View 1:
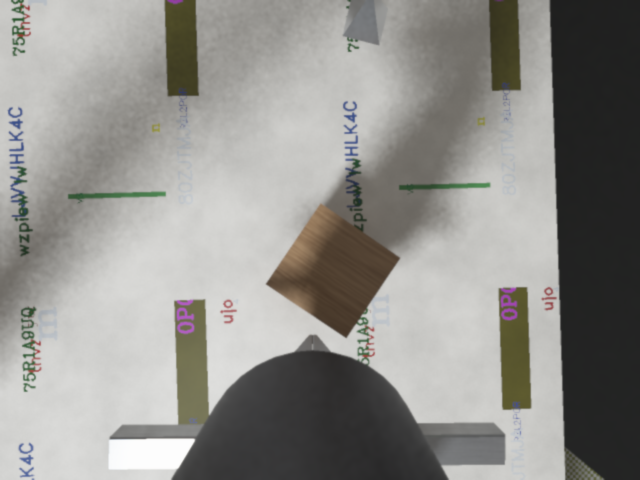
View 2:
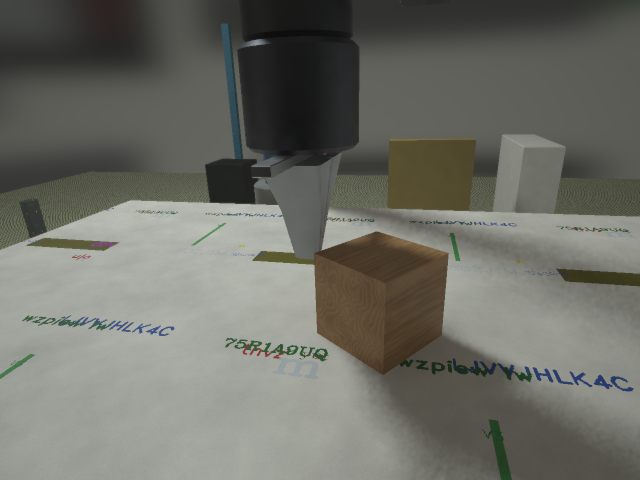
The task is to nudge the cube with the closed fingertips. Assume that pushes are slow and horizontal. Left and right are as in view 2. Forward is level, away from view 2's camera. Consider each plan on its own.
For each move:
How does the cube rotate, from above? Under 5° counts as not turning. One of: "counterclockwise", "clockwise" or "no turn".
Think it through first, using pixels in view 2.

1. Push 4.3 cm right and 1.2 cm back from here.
Center of mass: (379, 295)
Path: (308, 257) to (372, 263)
Looking along the push, its line passes 1.2 cm left of the center of mass.
Pushing on the left turns it clockwise.
Answer: clockwise

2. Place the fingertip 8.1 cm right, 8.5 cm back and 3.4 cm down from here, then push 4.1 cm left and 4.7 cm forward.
Center of mass: (379, 295)
Path: (462, 378) to (372, 329)
Looking along the push, its line passes 1.2 cm left of the center of mass.
Pushing on the left turns it clockwise.
Answer: clockwise

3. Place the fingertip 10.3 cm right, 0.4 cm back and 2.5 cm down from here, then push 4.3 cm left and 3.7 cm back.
Center of mass: (379, 295)
Path: (455, 287) to (405, 316)
Looking along the push, its line passes 2.0 cm left of the center of mass.
Pushing on the left turns it clockwise.
Answer: clockwise
